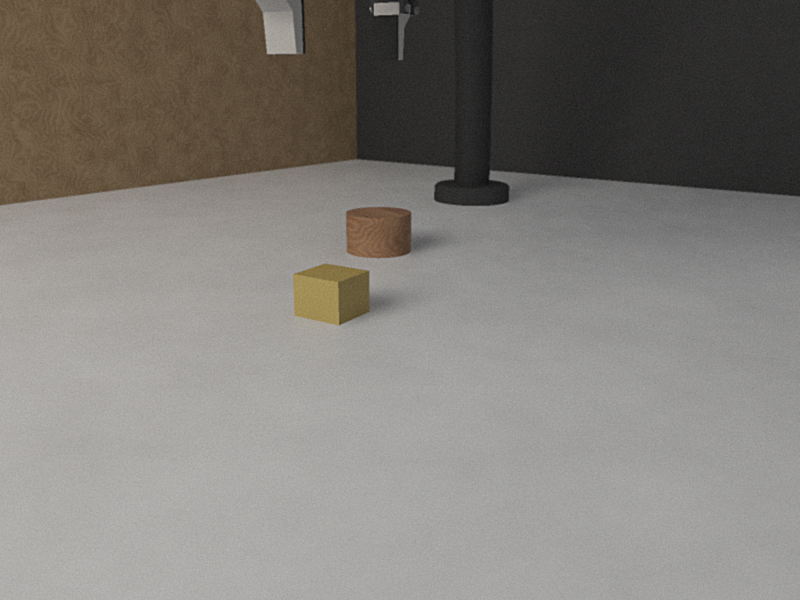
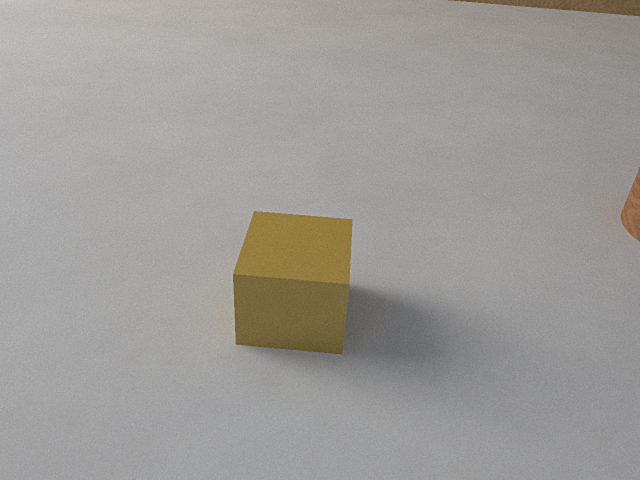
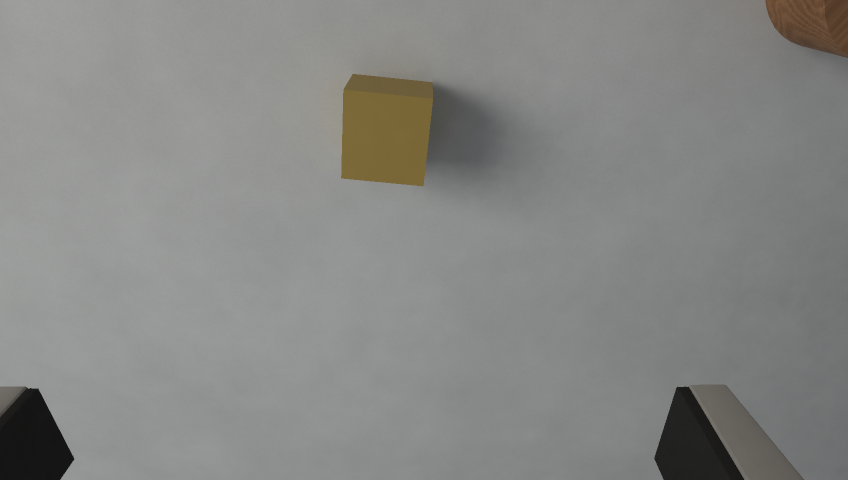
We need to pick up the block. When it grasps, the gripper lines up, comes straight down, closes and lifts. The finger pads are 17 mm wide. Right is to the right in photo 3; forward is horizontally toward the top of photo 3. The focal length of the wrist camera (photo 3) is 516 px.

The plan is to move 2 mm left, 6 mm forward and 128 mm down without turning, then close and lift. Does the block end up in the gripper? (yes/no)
yes
